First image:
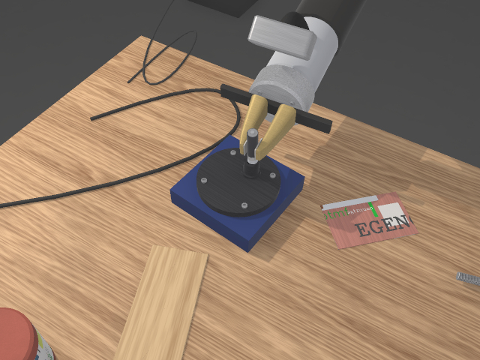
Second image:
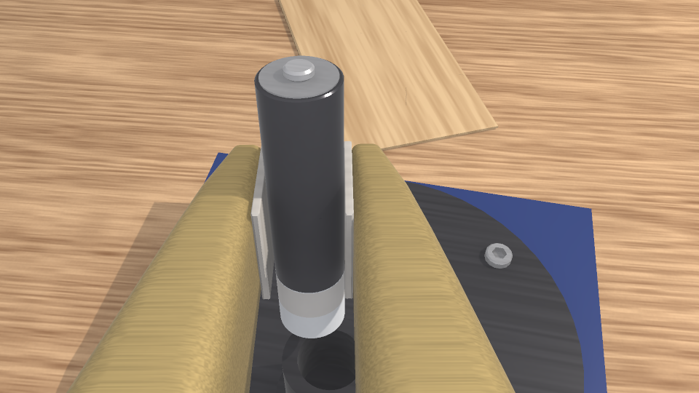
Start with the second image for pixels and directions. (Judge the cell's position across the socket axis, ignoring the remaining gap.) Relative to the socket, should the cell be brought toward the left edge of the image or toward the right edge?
It should be brought toward the right edge.

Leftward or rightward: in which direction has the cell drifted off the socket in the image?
Leftward

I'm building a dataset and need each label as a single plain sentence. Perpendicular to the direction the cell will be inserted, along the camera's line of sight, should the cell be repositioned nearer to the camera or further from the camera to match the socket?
It should be repositioned nearer to the camera.

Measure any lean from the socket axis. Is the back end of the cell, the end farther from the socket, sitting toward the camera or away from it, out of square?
Away from it

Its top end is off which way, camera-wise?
Away from the camera.
